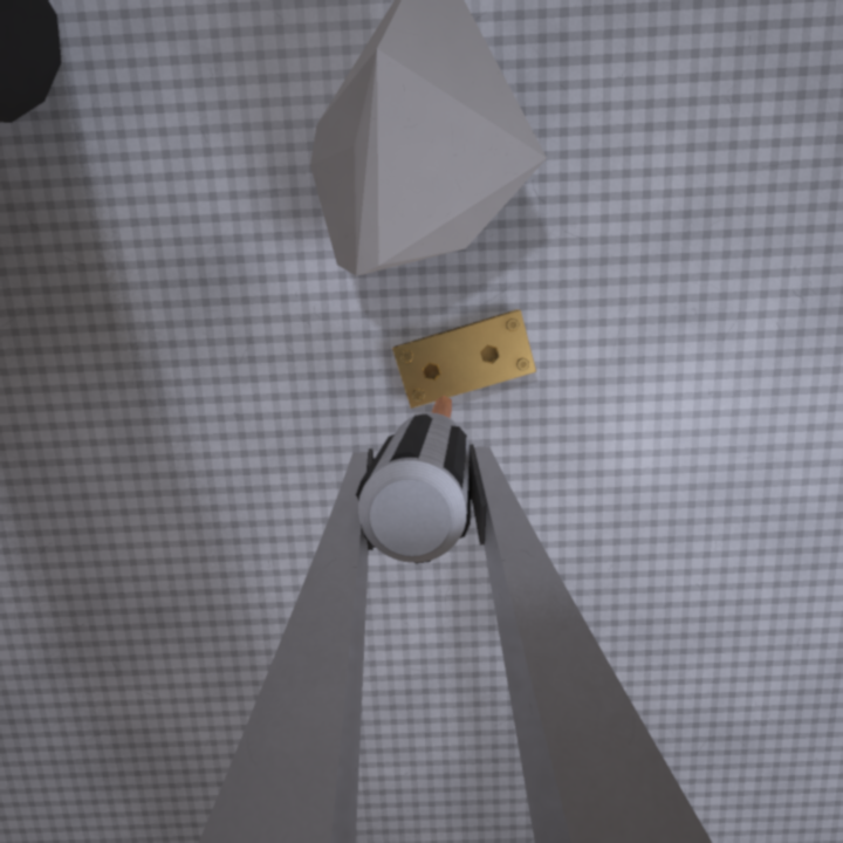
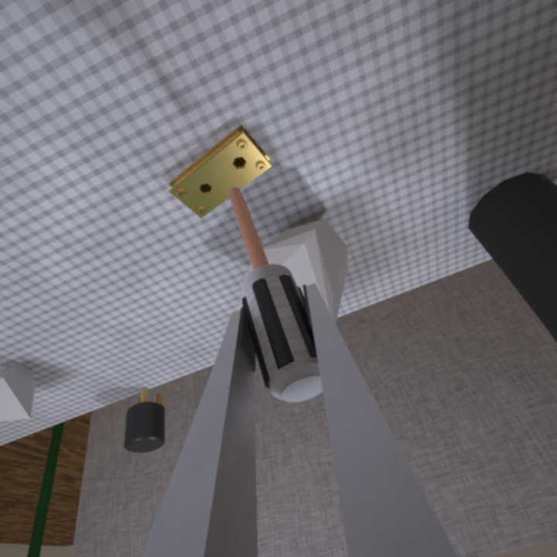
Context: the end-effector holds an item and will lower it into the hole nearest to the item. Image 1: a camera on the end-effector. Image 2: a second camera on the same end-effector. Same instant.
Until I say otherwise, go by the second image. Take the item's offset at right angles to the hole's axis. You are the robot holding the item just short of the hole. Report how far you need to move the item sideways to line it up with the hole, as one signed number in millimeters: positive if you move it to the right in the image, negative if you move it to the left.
+6.4 mm

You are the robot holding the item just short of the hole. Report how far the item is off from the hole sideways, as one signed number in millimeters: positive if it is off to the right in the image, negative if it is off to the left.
-6.4 mm

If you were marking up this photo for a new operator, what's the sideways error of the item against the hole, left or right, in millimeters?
Left, 6.4 mm

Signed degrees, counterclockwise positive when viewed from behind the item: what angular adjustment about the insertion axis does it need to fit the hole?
+14.4

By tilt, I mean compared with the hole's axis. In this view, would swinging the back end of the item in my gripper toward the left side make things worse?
No

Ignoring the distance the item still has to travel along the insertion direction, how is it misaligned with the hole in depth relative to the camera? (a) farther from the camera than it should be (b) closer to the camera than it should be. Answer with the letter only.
b

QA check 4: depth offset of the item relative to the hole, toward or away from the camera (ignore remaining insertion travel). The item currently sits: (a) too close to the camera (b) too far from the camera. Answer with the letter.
a

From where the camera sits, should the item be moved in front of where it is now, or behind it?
behind
